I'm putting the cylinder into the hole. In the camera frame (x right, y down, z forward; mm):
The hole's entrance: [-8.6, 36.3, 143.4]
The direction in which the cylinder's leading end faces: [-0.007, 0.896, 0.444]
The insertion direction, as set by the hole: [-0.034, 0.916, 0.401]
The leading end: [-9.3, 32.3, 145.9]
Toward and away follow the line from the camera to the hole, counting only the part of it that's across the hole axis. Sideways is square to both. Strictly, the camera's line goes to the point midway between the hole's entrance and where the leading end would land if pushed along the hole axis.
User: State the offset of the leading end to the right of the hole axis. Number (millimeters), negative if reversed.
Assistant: -0.6
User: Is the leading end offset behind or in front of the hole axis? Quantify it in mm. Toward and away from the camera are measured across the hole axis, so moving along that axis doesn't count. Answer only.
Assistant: 3.9 mm behind
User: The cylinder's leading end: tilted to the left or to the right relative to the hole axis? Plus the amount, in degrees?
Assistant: 2 degrees right
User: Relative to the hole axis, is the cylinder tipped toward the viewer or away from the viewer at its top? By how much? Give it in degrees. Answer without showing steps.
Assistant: 3 degrees toward
